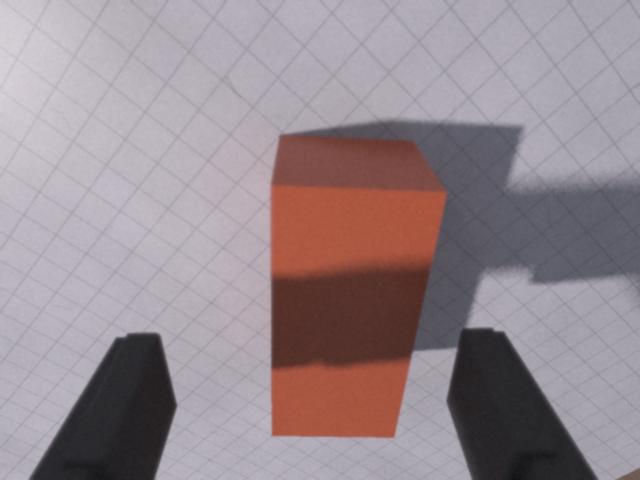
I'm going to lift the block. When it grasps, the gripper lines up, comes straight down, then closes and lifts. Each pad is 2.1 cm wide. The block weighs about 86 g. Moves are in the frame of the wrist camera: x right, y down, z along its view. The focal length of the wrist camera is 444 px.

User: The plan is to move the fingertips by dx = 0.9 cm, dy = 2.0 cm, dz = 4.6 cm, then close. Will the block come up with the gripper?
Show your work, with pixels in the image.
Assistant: Open fingertips: (244, 391) and (438, 387)
Their height above the table: 1.4 cm
Way in: clear.
The fingers overlap it by 2.0 cm from their tips.
Width at the pads: 3.5 cm
Once gripped, the pads press on it head-on.
Weight: about 86 g
Center of mass: (339, 293), 3.8 cm horizontally from the middle of where it's gripped
The pads can hold that.
Answer: Yes

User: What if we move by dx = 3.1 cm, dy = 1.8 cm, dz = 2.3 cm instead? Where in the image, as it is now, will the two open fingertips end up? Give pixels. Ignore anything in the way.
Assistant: (309, 412) and (540, 408)

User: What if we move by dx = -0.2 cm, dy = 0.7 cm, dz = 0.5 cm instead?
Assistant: (167, 393) and (436, 388)

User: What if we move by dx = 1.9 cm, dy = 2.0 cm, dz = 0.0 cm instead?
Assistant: (253, 456) and (534, 451)

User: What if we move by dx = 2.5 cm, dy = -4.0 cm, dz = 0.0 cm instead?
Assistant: (278, 195) and (559, 193)

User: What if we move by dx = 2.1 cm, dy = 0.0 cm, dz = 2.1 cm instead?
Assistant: (270, 348) and (503, 345)

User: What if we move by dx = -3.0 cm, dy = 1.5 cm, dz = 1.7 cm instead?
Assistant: (80, 410) and (323, 406)
